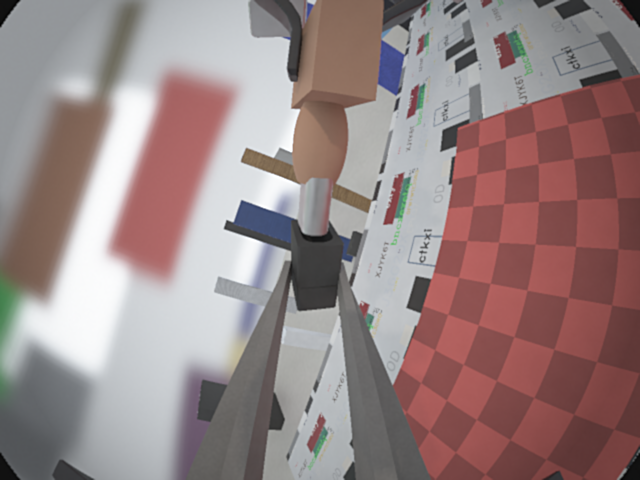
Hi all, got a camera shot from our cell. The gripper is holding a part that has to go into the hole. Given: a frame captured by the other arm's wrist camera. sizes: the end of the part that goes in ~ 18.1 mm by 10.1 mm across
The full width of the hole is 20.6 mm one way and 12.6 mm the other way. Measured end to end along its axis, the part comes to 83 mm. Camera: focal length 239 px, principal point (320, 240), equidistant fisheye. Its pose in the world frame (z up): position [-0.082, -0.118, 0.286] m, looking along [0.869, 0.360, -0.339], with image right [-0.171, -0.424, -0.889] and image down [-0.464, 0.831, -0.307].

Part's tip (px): (312, 227)
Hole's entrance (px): (315, 231)
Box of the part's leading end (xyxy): [298, 219, 326, 235]
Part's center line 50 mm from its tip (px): (324, 98)
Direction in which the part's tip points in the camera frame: [-0.09, 0.91, 0.41]
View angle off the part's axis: 69°
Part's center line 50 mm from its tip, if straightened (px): (319, 97)
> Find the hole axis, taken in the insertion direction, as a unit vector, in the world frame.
[0.00, 0.93, -0.38]
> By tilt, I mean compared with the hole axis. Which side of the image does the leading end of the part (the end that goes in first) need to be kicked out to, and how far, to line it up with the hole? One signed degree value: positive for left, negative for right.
-2°
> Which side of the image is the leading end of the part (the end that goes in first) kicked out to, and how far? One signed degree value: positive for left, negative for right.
2°
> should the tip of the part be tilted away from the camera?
yes
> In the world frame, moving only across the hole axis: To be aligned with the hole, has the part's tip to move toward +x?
Yes
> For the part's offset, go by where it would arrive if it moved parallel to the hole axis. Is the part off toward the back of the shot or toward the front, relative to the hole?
Toward the front
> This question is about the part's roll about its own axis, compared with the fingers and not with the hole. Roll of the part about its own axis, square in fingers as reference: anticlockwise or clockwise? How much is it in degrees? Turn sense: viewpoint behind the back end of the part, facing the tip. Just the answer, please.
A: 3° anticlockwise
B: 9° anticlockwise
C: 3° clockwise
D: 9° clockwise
B
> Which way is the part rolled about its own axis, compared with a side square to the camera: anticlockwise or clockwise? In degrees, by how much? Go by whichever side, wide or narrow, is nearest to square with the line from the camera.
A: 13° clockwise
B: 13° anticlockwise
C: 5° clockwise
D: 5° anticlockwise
B
